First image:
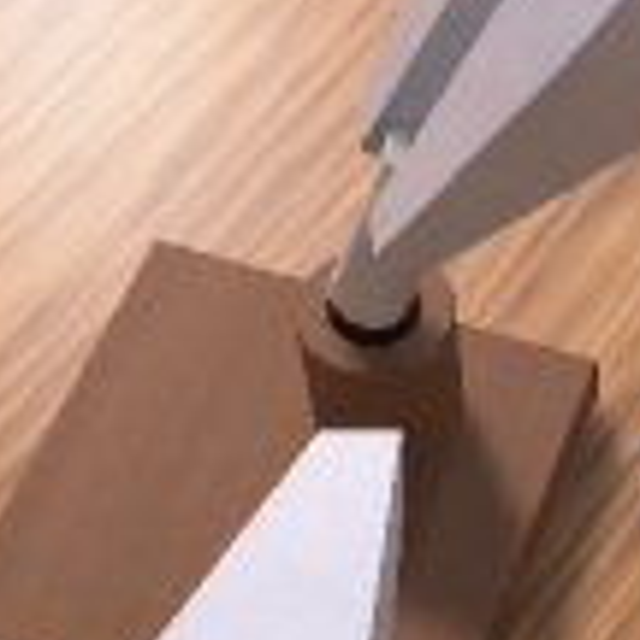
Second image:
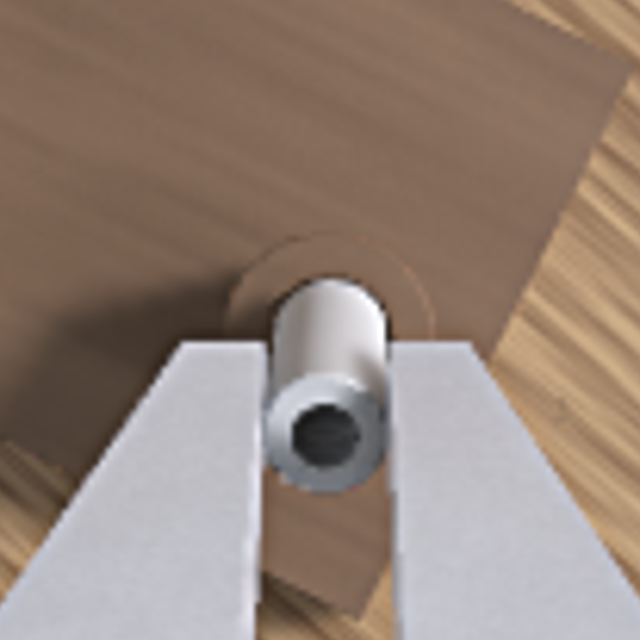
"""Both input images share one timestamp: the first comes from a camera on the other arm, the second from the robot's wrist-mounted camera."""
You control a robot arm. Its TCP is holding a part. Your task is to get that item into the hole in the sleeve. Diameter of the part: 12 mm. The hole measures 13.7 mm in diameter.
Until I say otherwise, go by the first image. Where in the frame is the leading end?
[368, 294]

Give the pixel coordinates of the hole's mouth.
[374, 308]

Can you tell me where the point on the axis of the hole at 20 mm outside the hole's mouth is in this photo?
[363, 224]

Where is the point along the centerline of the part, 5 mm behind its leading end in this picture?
[377, 274]

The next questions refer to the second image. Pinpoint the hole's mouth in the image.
[327, 340]

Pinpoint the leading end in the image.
[330, 333]

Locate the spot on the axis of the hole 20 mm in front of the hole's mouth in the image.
[325, 333]

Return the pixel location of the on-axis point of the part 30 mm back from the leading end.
[325, 428]

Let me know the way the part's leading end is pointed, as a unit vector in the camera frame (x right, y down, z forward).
[0.01, -0.28, 0.96]

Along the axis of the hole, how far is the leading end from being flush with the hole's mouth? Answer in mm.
3.1 mm

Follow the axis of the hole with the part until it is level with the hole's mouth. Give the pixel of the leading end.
[330, 334]

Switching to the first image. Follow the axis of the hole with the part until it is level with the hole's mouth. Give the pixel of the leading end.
[370, 306]

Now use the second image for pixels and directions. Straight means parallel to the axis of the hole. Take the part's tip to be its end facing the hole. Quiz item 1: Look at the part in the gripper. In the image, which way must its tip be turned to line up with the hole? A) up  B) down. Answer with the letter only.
B

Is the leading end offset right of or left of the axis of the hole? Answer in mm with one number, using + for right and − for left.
0.4

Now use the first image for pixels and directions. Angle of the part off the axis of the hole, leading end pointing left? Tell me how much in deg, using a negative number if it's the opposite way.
20

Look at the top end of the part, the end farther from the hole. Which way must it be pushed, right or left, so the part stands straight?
Left
